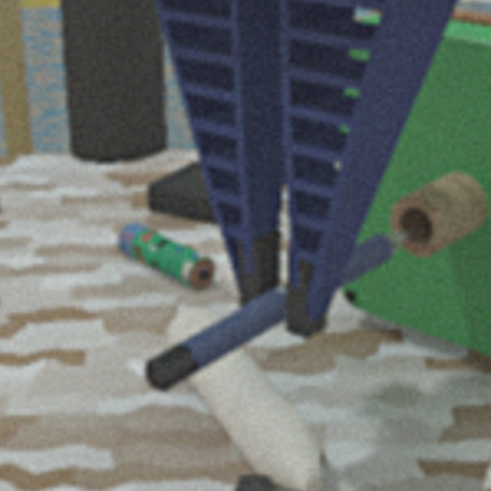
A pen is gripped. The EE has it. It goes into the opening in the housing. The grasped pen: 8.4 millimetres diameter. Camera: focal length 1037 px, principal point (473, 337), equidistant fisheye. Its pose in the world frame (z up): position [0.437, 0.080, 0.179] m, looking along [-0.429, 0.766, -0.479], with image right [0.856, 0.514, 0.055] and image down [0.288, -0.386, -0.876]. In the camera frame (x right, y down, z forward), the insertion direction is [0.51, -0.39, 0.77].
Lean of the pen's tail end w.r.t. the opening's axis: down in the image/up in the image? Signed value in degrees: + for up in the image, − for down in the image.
-0.1
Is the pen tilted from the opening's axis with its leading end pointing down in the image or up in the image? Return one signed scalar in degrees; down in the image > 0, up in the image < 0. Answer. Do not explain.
-0.1
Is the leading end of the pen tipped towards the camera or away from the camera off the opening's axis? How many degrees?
0.1° towards
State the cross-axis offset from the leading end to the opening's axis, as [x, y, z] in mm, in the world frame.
[0.1, 0.0, 0.7]
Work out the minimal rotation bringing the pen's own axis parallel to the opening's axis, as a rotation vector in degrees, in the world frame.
[0, 0, 0]
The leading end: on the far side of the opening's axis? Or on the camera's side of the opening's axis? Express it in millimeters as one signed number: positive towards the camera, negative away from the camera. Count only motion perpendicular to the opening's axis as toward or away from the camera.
0
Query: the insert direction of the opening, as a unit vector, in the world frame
[0.00, 1.00, 0.00]
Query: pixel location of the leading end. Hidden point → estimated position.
(411, 231)
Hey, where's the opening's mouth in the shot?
(416, 226)
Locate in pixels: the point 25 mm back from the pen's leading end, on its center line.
(361, 259)
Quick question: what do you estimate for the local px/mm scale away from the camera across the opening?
2.6
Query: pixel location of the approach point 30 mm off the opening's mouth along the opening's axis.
(356, 259)
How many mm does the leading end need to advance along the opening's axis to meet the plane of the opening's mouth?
3 mm
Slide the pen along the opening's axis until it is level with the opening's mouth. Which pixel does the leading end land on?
(416, 228)
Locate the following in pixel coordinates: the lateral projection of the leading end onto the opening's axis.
(411, 229)
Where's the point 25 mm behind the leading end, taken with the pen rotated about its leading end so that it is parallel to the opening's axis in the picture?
(361, 259)
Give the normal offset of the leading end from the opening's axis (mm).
1
